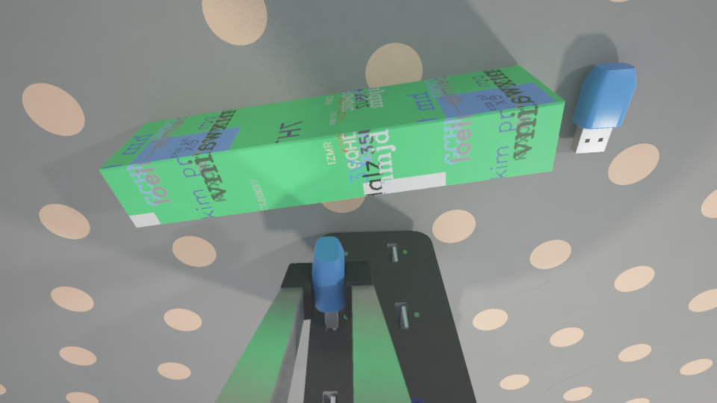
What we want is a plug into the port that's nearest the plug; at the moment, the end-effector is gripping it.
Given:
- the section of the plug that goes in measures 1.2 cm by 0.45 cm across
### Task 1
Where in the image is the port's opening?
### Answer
[332, 317]
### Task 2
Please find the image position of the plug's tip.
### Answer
[332, 315]
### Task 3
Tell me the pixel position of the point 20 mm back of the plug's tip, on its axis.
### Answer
[329, 278]
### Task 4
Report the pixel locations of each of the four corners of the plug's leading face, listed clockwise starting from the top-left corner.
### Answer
[327, 302], [338, 302], [338, 328], [325, 328]
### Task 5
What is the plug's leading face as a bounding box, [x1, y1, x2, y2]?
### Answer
[325, 302, 338, 328]
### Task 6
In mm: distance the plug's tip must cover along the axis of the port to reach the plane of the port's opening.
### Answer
1.5 mm
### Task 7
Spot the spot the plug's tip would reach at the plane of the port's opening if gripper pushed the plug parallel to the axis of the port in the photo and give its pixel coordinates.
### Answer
[332, 317]
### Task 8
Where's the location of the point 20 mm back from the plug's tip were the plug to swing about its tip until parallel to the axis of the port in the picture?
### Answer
[329, 278]
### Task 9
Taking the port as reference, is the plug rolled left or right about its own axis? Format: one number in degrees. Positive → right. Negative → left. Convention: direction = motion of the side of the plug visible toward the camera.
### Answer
0
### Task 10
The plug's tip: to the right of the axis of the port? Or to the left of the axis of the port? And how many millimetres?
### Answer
0.0 mm
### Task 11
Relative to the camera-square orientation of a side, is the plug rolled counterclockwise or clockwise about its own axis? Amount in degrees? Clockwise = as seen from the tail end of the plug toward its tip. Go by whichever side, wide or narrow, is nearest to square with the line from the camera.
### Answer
5° clockwise
